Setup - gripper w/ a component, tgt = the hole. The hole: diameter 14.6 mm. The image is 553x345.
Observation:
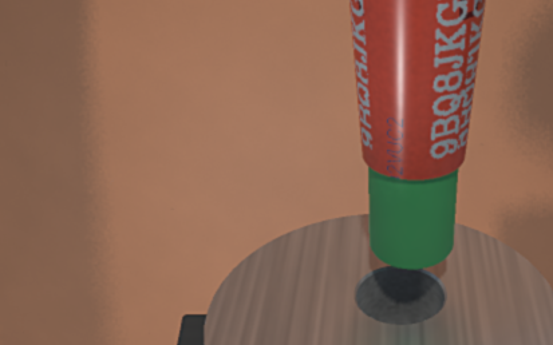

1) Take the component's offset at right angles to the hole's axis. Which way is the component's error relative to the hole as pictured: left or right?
Right
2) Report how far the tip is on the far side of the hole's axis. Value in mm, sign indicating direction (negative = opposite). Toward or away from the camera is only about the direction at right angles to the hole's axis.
2.5
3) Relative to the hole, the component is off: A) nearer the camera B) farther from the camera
B
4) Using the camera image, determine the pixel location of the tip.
x=411, y=244
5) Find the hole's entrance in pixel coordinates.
x=400, y=293
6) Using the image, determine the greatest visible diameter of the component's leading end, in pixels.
79 px
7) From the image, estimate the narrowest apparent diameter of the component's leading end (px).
46 px
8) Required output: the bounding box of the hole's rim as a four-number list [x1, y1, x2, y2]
[356, 266, 444, 322]
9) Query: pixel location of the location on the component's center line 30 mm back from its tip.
x=415, y=68
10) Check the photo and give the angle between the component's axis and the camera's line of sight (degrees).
54°
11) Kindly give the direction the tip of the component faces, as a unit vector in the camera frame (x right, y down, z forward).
[-0.01, 0.82, 0.58]
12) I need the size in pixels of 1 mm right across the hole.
6.1
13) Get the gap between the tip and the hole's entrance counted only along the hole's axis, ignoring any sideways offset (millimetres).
8.1 mm
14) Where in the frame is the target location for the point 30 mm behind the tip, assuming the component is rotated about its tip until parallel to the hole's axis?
x=415, y=68
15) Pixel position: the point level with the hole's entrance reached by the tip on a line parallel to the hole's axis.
x=410, y=284
